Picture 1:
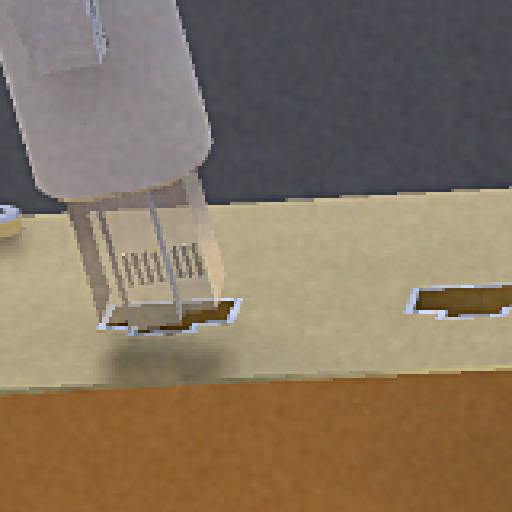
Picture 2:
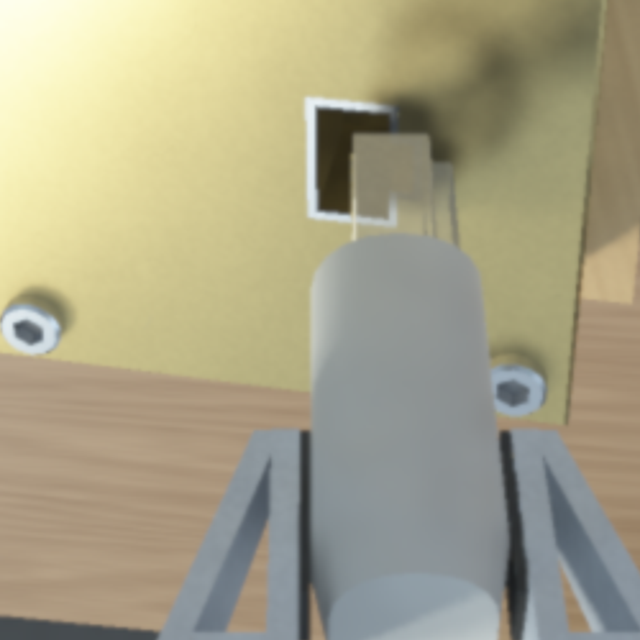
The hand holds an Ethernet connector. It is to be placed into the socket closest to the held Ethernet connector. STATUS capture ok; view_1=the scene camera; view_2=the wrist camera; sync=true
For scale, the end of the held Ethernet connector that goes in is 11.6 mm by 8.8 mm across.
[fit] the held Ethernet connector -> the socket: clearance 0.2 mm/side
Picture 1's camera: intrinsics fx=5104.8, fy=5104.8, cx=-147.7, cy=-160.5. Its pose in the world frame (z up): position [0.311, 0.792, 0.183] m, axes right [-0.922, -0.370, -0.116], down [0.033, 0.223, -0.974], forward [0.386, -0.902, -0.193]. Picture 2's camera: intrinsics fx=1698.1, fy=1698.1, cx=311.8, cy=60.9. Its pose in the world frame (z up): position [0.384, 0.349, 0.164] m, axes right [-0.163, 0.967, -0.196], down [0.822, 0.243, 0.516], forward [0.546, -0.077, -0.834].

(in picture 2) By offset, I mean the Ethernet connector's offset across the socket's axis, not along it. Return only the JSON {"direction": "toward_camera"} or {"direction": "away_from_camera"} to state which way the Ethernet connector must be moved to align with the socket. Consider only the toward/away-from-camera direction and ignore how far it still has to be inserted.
{"direction": "away_from_camera"}

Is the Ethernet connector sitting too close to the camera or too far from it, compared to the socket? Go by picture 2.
Too close

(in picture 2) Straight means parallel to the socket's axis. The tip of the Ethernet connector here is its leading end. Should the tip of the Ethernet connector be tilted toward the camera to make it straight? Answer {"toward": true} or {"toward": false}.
{"toward": false}

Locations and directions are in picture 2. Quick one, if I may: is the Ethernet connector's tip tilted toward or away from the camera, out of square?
Toward

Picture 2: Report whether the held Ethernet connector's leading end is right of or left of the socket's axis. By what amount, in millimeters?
Right, 3.7 mm

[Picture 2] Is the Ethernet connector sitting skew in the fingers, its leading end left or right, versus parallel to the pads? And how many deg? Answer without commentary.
0°

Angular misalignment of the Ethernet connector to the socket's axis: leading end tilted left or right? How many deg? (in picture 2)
Left, 12°

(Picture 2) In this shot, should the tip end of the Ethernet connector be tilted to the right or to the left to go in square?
It should be tilted to the right.
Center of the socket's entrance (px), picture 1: (170, 314)
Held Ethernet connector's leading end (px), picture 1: (163, 302)
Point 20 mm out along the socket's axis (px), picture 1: (149, 115)
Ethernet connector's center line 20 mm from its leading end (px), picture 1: (112, 119)
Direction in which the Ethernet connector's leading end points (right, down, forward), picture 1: [0.26, 0.90, 0.35]
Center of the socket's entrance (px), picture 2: (352, 163)
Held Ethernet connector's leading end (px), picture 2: (389, 181)
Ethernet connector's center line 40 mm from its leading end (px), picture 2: (409, 560)
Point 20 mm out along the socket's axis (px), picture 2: (309, 302)
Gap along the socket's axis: 2.4 mm
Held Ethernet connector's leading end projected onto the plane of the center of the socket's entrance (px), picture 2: (393, 166)
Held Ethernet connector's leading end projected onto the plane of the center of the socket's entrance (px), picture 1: (166, 325)

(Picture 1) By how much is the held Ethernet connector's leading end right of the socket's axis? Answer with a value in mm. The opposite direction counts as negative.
-0.5
